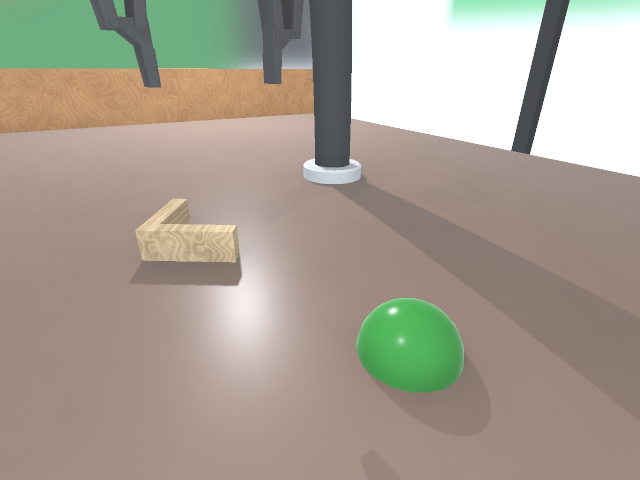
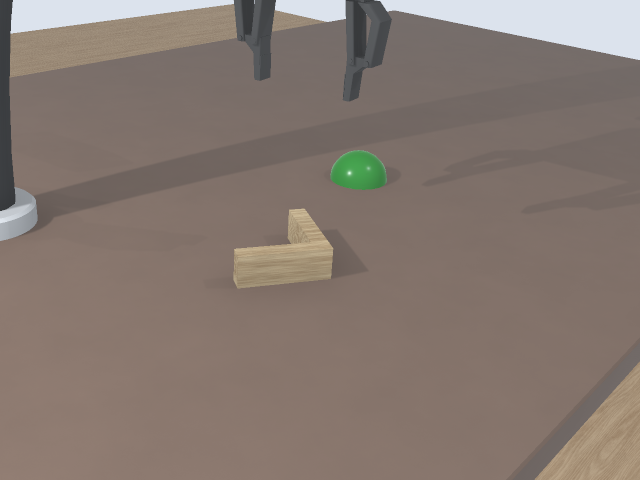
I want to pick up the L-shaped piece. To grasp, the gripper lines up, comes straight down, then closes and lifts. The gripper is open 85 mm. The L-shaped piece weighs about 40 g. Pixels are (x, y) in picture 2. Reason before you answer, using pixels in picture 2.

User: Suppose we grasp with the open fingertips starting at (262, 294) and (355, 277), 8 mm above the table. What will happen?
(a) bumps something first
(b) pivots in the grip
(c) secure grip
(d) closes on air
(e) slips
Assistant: Way in: clear.
Between the pads: nothing. They close 9 mm to the side of it.
Answer: d
